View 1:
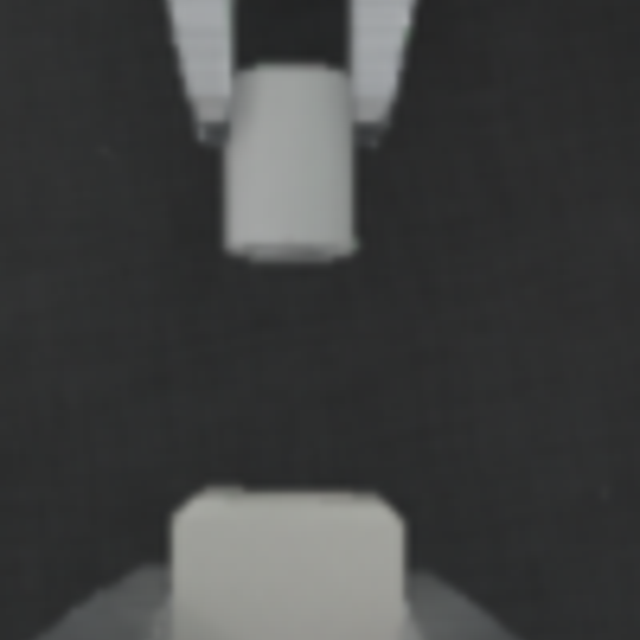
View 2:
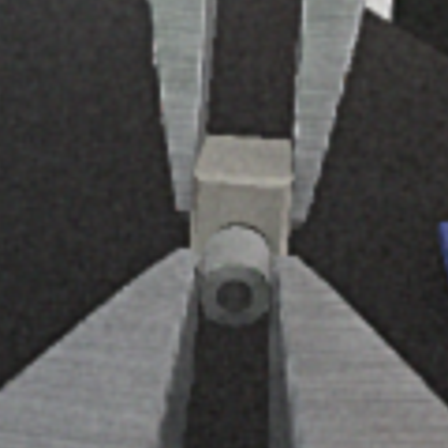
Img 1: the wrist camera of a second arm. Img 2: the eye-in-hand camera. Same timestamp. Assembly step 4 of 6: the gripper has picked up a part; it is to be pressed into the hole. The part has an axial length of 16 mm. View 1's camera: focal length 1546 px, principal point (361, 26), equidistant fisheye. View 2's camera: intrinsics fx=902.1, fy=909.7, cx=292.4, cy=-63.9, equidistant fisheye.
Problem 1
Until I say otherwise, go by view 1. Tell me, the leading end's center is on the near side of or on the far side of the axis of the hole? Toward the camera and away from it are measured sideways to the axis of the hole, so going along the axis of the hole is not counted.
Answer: Near side
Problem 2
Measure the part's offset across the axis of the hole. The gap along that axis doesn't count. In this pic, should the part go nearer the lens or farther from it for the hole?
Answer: Farther
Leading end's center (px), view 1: (290, 251)
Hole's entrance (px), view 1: (286, 496)
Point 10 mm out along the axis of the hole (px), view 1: (289, 392)
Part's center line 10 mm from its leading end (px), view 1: (290, 145)
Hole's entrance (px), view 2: (239, 251)
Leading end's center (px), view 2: (236, 257)
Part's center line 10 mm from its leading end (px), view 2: (235, 280)
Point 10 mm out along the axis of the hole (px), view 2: (236, 269)
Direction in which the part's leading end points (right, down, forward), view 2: [-0.04, -0.04, 1.00]
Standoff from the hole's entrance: 22.9 mm
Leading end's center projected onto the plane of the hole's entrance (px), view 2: (242, 217)
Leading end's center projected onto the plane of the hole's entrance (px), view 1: (283, 499)
